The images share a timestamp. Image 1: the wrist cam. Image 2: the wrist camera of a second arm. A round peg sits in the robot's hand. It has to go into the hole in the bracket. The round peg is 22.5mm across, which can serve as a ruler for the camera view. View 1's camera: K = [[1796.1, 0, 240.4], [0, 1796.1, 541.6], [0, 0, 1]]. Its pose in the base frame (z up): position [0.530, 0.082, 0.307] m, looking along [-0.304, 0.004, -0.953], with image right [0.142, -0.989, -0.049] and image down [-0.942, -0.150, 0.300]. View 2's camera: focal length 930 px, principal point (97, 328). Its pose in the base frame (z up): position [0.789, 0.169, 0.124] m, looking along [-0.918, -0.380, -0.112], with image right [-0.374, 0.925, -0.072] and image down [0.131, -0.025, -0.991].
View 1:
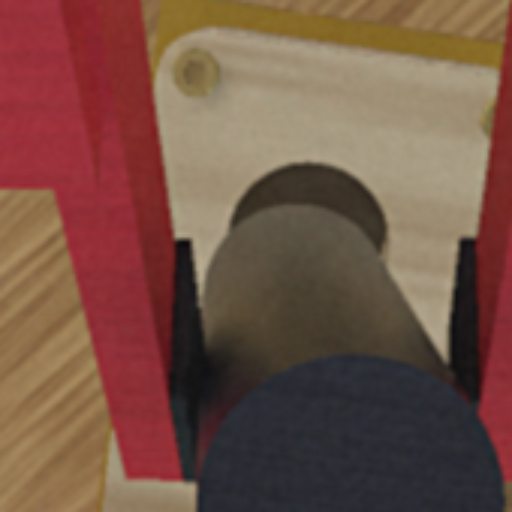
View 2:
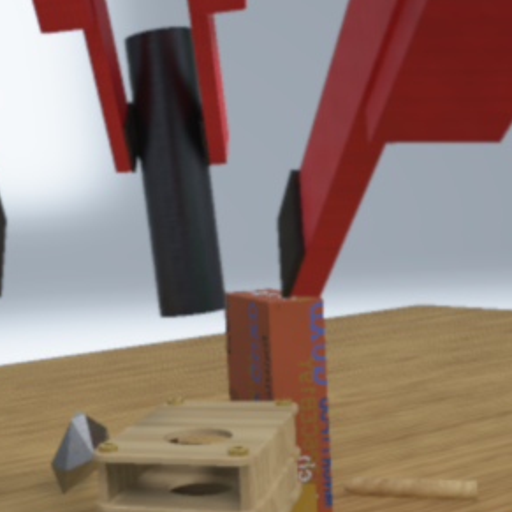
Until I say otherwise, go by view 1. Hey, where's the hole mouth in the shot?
(307, 245)
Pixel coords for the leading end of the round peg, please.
(295, 298)
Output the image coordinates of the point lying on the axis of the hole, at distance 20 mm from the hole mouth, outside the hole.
(305, 266)
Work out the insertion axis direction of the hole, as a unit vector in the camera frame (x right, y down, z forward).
[0.05, -0.30, 0.95]
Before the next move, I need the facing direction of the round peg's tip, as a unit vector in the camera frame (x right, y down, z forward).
[-0.02, -0.30, 0.95]
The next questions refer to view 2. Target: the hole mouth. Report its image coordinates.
(198, 436)
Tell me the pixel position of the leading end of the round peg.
(193, 312)
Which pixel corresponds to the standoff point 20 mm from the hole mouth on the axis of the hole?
(194, 377)
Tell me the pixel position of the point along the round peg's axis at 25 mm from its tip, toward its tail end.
(183, 237)
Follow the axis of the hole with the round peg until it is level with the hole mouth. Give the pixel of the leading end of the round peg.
(200, 435)
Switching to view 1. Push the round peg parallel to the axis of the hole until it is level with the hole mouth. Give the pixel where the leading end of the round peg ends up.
(301, 248)
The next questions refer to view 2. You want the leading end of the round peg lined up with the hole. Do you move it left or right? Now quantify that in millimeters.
left, 1.0 mm
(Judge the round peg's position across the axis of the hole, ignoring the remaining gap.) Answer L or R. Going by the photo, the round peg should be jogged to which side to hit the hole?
L
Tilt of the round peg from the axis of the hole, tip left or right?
right
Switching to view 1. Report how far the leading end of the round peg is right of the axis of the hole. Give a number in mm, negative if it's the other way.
-0.9
